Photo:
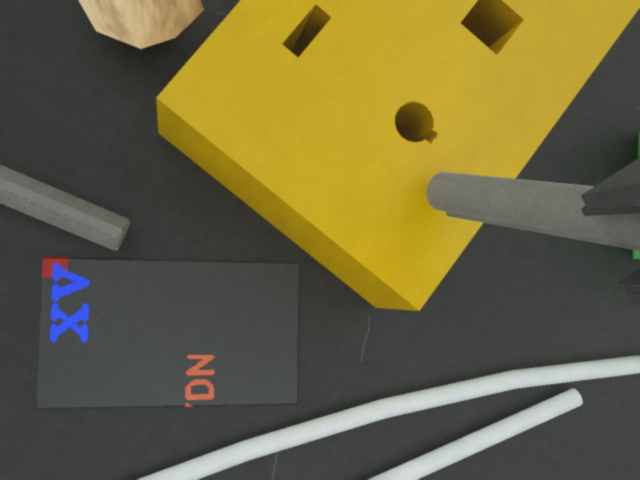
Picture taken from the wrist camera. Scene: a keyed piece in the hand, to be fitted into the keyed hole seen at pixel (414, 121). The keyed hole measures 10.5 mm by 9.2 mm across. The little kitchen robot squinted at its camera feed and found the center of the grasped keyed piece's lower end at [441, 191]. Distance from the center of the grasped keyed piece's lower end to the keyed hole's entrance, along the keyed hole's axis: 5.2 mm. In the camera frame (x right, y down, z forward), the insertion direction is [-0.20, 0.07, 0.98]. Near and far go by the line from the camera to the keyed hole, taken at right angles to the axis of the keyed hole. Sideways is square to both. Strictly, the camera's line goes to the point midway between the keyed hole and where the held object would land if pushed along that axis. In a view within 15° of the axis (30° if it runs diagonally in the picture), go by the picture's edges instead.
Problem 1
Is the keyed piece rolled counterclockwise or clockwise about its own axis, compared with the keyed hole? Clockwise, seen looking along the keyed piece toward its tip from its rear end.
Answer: clockwise
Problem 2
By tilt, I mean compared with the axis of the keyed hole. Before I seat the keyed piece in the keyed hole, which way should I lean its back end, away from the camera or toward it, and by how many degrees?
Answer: Toward the camera, by 9 degrees.
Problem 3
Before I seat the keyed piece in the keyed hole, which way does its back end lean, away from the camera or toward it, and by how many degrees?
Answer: Away from the camera, by 9 degrees.
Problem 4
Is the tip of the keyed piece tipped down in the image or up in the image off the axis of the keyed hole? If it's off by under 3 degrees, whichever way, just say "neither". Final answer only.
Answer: up
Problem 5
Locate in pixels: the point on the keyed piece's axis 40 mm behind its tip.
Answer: [584, 210]
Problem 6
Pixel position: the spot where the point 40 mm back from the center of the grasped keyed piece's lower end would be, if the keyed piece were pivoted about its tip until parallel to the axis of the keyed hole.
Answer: [529, 158]
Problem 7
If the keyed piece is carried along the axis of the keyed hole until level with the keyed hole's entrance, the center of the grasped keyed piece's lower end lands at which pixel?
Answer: [433, 194]
